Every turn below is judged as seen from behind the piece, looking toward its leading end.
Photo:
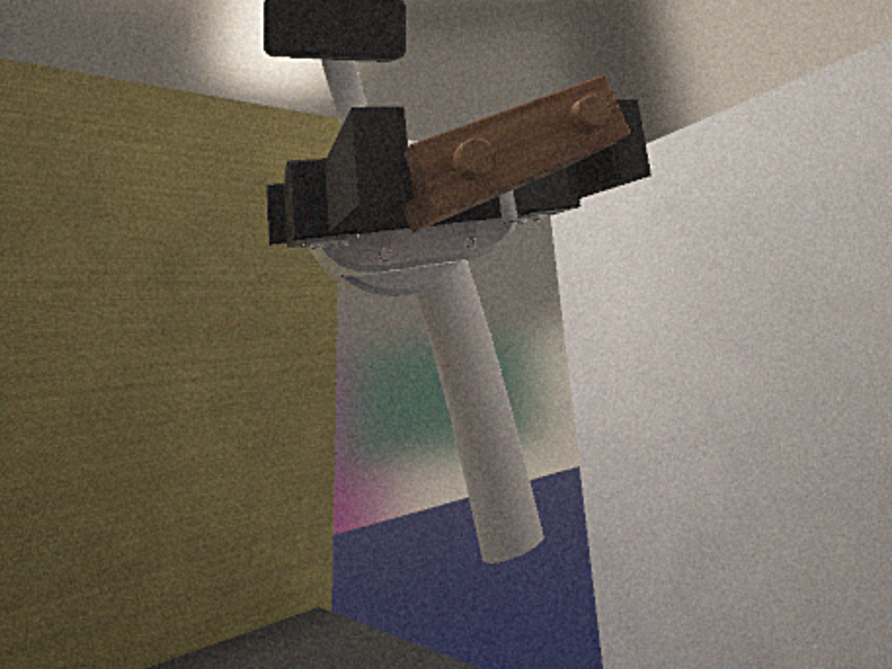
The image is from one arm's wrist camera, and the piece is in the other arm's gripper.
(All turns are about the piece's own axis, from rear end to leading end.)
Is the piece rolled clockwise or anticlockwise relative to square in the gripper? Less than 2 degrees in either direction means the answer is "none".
clockwise
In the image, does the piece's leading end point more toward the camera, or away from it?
toward
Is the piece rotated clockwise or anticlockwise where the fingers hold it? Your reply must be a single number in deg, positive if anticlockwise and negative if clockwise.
-16
